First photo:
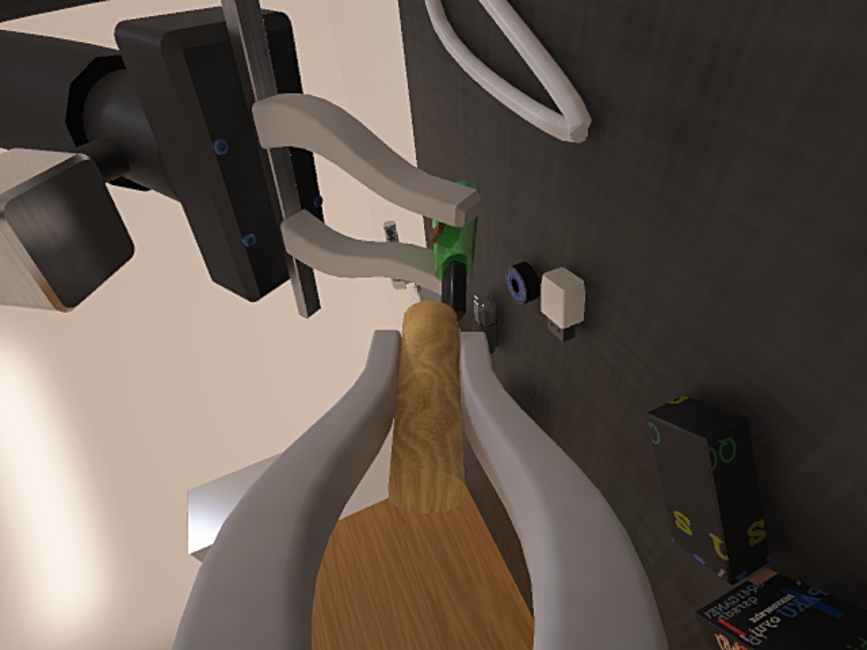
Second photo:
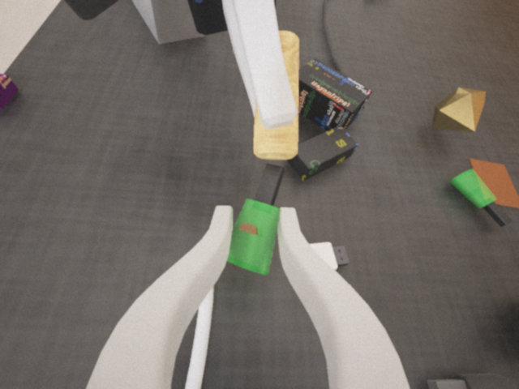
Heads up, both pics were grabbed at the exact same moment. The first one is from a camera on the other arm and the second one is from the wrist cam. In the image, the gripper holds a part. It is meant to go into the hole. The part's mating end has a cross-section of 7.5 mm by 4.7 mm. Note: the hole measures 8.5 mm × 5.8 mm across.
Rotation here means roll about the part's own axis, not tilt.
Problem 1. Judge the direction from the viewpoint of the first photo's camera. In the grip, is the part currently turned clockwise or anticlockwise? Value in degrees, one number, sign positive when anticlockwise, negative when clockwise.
-24
